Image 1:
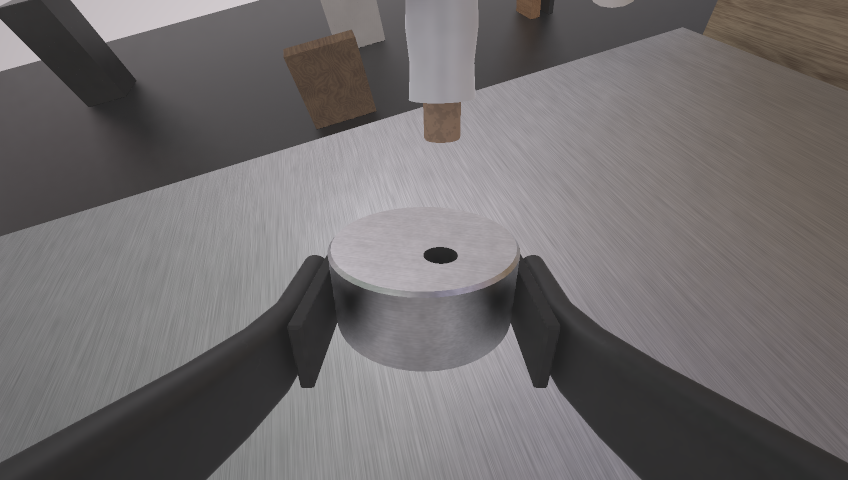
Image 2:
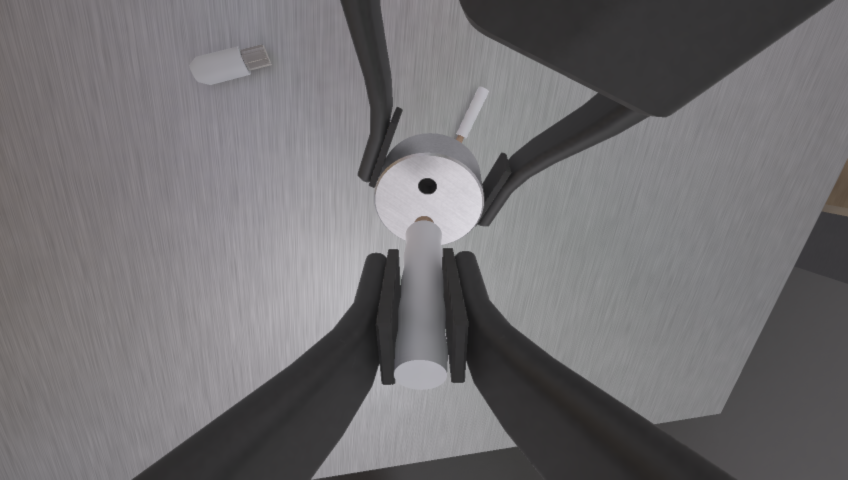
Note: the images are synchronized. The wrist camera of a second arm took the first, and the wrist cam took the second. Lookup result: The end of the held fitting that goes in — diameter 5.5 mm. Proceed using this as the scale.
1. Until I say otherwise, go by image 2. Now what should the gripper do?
Swing the held fitting's rear end 3° to the left and 3° further from the camera, pivoting on its leading end. Then slide it straight in.
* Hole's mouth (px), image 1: (440, 255)
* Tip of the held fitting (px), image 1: (442, 138)
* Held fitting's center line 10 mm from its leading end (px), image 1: (441, 65)
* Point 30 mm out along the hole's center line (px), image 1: (444, 69)
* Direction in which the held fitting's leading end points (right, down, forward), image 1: [0.03, 0.86, 0.50]
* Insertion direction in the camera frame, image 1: [0.00, 0.90, 0.44]
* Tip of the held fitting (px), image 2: (424, 223)
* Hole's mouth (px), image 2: (427, 186)
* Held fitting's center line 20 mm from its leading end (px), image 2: (422, 272)
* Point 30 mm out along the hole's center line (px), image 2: (420, 246)
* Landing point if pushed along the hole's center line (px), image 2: (428, 186)
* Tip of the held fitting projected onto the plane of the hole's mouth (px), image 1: (439, 255)
